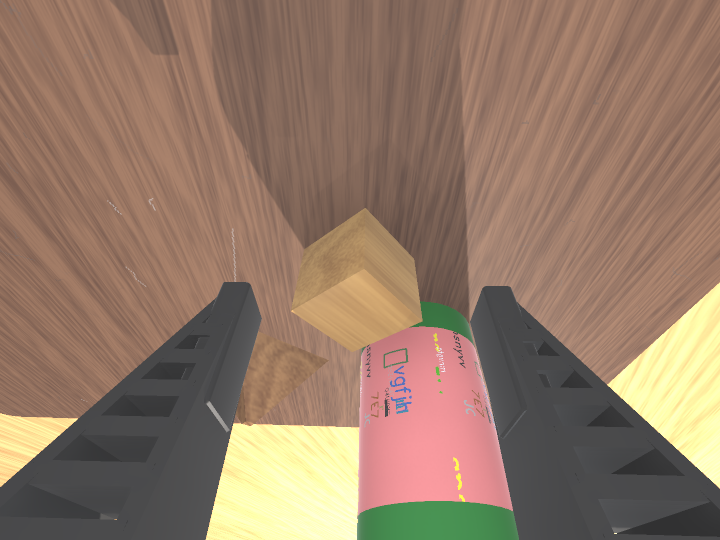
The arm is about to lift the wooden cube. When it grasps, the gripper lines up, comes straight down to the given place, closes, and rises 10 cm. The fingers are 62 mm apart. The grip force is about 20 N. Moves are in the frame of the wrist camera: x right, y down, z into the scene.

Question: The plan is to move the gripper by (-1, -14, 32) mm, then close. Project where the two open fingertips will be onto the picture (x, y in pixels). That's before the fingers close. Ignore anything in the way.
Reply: (281, 257) and (444, 260)

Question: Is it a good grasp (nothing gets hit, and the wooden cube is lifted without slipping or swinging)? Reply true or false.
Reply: true
